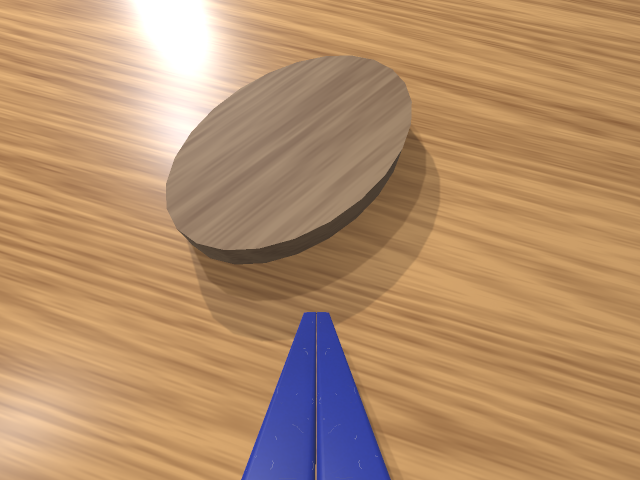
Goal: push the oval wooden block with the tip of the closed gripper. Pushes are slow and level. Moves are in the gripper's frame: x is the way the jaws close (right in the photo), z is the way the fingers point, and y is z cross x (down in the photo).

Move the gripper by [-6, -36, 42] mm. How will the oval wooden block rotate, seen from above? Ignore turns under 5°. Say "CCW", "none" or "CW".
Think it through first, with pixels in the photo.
The push goes from [316, 319] to [304, 202].
In the photo, it goes mostly up.
The center of mass is at [297, 152].
The push's line passes through the center of mass.
Pushing up, through the center of mass, slides it with almost no turn.
Answer: none
